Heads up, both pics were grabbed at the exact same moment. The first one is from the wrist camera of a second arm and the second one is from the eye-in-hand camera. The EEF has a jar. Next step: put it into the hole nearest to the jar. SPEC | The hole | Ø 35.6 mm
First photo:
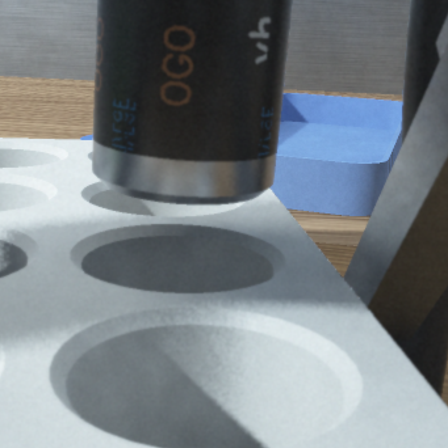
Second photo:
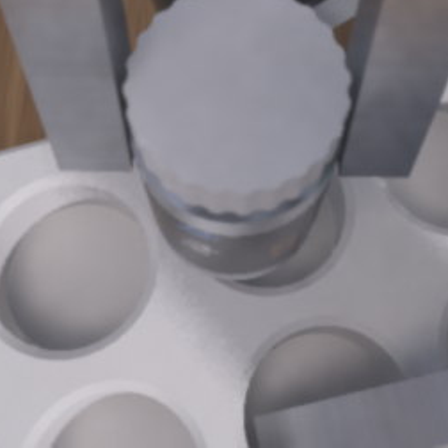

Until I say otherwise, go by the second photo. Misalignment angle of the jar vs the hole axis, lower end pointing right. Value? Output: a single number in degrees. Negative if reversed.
0
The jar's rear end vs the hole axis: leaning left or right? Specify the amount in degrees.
0°
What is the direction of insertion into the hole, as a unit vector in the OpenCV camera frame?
[-0.06, 0.39, 0.92]
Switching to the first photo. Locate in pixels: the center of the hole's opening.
(178,254)
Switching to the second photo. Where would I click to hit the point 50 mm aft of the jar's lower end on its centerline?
(237,119)
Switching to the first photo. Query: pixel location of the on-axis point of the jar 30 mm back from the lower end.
(193,21)
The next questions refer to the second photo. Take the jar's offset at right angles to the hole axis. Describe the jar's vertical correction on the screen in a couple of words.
Move it up
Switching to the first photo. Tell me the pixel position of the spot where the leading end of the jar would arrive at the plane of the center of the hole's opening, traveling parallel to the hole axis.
(180,242)
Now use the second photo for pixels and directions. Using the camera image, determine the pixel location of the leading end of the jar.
(235,198)
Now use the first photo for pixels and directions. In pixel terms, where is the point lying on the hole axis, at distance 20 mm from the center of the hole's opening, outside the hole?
(182,147)
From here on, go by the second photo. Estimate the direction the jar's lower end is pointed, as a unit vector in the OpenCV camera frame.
[-0.06, 0.42, 0.91]
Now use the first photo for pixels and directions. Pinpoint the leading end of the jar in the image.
(182,183)
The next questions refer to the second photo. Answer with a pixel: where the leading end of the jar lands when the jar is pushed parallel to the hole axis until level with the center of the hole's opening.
(235,210)
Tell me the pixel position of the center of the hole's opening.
(267,205)
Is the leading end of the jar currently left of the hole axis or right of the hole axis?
Left
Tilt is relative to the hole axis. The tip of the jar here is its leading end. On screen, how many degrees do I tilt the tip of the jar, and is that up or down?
2°, up
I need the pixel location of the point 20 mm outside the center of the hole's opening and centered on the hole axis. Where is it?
(271,184)
